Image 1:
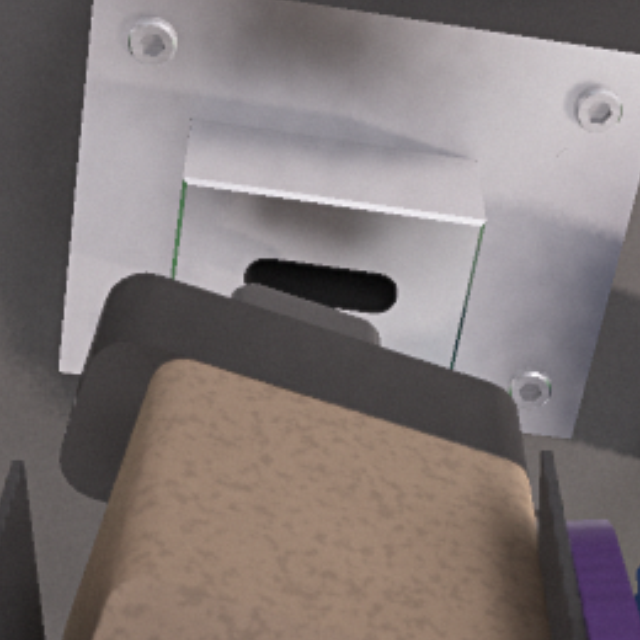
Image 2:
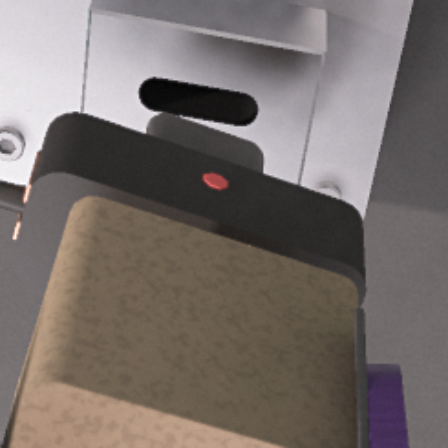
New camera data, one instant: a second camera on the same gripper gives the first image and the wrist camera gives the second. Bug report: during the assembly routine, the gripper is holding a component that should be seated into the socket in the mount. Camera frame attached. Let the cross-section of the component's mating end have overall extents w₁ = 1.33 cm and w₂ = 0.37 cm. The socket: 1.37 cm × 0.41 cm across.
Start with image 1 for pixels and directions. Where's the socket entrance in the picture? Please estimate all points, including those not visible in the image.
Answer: (321, 286)

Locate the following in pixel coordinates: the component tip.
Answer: (304, 319)

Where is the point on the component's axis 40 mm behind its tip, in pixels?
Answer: (291, 582)

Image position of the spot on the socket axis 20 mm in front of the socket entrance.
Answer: (320, 406)

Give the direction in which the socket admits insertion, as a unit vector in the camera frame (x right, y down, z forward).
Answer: [-0.03, -0.54, 0.84]

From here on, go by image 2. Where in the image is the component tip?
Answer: (206, 141)

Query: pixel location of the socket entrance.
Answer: (198, 102)

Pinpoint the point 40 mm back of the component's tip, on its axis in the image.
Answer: (180, 362)

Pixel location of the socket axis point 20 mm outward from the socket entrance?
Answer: (183, 182)

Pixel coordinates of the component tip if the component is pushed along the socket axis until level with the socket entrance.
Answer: (211, 111)

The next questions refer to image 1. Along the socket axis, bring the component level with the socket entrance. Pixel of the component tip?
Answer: (305, 275)

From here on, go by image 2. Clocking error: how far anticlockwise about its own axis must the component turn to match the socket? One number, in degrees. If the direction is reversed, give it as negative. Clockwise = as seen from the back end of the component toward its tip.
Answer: 11

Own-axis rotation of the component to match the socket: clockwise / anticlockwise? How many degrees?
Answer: anticlockwise, 11 degrees

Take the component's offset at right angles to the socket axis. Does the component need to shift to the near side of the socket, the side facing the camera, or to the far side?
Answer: near

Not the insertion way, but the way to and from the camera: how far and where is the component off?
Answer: 0.8 mm too far from the camera

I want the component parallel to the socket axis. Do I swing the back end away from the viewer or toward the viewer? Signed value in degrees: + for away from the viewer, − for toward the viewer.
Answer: -3

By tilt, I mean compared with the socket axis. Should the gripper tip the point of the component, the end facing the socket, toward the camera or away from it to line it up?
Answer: Away from it

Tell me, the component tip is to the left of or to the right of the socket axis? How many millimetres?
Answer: right, 1.6 mm

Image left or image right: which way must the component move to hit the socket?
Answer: Image left
